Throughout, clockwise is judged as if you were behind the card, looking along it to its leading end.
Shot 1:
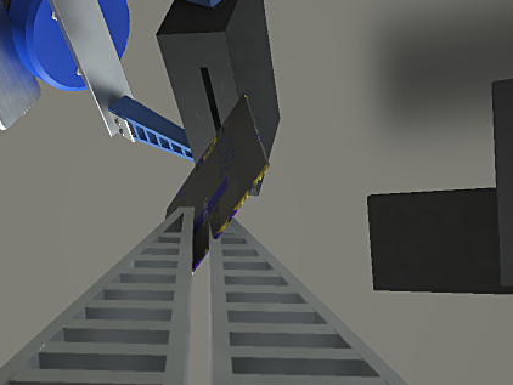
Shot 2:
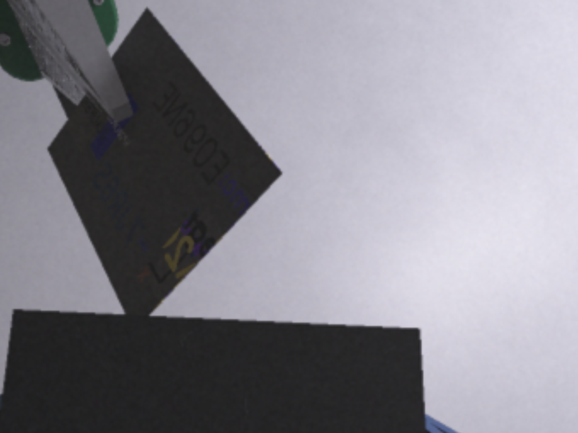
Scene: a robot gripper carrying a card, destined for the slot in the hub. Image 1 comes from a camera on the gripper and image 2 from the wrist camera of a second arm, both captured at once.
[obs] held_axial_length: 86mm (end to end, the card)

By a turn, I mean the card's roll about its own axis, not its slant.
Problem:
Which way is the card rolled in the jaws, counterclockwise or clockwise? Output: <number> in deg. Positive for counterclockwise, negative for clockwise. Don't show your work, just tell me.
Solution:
-32
